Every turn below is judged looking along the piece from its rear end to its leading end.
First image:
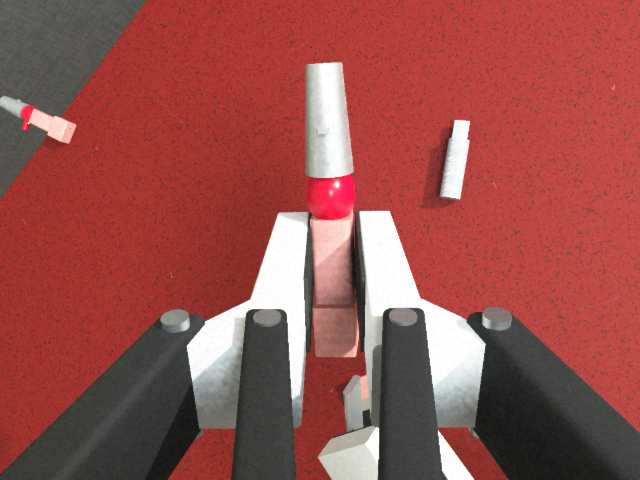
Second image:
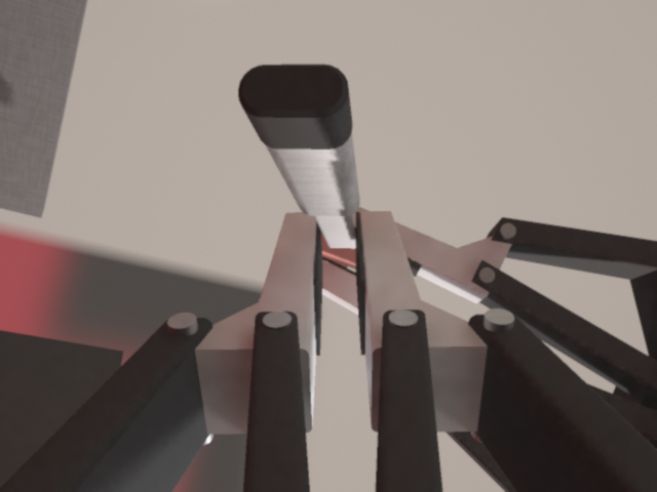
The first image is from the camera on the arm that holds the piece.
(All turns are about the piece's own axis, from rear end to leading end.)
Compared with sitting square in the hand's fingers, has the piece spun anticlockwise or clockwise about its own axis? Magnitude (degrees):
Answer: clockwise, 7 degrees
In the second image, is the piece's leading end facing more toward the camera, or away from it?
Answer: toward
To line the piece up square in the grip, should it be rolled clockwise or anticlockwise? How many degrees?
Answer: anticlockwise, 7 degrees
